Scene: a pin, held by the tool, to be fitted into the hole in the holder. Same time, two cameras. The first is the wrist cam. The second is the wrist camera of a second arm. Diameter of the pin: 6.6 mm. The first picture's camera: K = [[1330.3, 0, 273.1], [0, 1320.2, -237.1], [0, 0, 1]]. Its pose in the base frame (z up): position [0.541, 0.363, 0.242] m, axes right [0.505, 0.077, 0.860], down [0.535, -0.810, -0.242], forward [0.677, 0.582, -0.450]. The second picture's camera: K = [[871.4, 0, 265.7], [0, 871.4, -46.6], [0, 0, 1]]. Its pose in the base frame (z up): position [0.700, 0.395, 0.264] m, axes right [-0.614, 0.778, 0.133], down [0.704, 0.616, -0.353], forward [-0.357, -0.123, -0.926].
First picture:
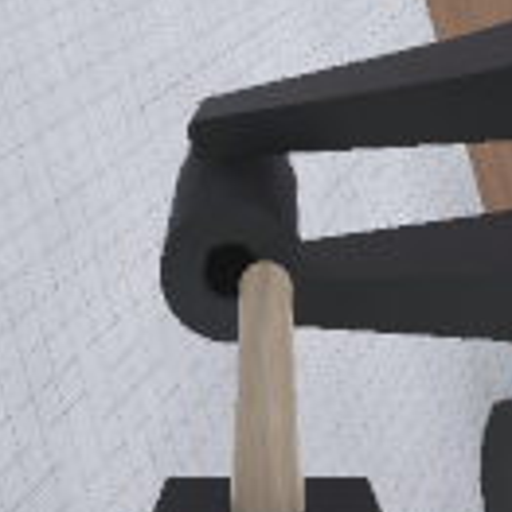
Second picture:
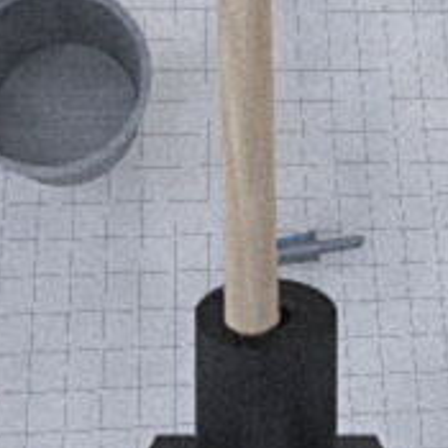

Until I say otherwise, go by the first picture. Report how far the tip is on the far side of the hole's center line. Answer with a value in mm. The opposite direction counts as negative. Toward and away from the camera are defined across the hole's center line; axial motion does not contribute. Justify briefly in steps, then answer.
The first picture: tip at (265, 283), hole at (230, 272)
The second picture: tip at (252, 323), hole at (266, 311)
Let g be the gap along the axis, d the offset away from the first picture's camera, and s the offset to the right in the first picture
s ≈ 4.6 mm
In the first picture it looks 1.1 mm out along the axis: 0.38 g + 0.92 d - 0.03 s = 1.1
In the second picture it looks -1.4 mm out along the axis: 0.88 g + 0.08 d - 0.47 s = -1.4
Solving: g = 0.8 mm, d = 1.0 mm
=> +1.0

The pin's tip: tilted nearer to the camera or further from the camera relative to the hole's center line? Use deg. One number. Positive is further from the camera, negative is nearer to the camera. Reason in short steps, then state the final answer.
If it were straight, the pin would be seen about 23° from end-on
It's seen about 24° from end-on
Its tail end leans 24 - 23 = 1° further from the camera, so its tip points nearer to the camera
=> -1

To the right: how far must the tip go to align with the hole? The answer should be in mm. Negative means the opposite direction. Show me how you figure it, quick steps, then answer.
Tip at (265, 283), hole at (230, 272)
Gap along the axis ≈ 0.7 mm
Pushed straight in, it lands at (265, 281)
Its miss has a component of 34.8 px to the right
Scale that way ≈ 7.63 px/mm
Offset = 34.8 / 7.63 = 4.6 mm
=> -4.6
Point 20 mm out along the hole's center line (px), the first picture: (226, 342)
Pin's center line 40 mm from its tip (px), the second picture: (244, 8)
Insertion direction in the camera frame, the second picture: [0.00, 0.99, 0.11]
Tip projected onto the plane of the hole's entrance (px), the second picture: (252, 329)

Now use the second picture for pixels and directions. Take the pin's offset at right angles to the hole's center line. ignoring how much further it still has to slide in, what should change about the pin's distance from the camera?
make it farther

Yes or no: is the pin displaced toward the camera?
Yes
